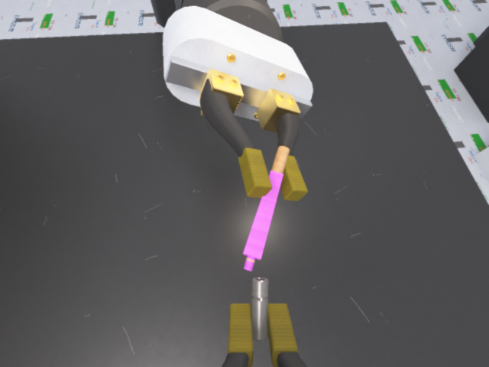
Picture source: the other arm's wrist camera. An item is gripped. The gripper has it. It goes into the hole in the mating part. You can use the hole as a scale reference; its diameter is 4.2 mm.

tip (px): [247, 269]
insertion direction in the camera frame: [-0.02, 0.99, -0.16]
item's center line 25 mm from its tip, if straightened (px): [248, 210]
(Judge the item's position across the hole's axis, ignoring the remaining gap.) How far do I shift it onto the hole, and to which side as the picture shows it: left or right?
5 mm to the right
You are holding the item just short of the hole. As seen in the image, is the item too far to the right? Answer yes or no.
No
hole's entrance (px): [260, 279]
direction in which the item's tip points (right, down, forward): [-0.31, 0.90, -0.31]
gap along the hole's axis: 4 mm
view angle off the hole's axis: 79°
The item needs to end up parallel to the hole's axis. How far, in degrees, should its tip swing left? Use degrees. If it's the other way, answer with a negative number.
-16
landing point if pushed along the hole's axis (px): [247, 279]
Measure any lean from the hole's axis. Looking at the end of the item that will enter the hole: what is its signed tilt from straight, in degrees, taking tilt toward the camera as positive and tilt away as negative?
10°
